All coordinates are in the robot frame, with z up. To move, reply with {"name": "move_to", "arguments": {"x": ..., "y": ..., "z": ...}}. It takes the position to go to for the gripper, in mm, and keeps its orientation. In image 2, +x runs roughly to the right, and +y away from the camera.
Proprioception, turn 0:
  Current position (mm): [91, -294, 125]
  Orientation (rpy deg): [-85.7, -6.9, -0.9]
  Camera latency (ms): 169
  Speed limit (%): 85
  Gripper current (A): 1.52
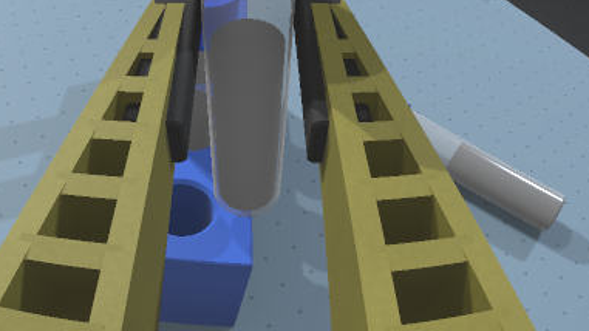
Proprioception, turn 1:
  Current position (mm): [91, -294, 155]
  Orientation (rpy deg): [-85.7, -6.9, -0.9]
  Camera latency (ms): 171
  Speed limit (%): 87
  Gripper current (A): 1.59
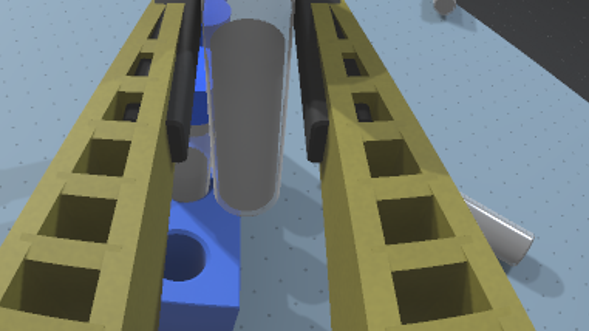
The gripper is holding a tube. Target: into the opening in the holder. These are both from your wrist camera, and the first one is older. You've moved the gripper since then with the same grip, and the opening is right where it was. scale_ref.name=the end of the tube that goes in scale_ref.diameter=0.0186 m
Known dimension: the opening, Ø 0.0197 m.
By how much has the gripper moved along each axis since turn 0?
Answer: [0, 0, 30]
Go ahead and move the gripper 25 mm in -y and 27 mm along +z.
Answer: {"name": "move_to", "arguments": {"x": 91, "y": -319, "z": 182}}
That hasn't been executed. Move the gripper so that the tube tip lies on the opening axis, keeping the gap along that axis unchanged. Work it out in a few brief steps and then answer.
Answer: Now at [91, -294, 155]
Move by [-18, 0, 0]
x: 91 - 18 = 73
y: -294 + 0 = -294
z: 155 + 0 = 155
Answer: {"name": "move_to", "arguments": {"x": 73, "y": -294, "z": 155}}
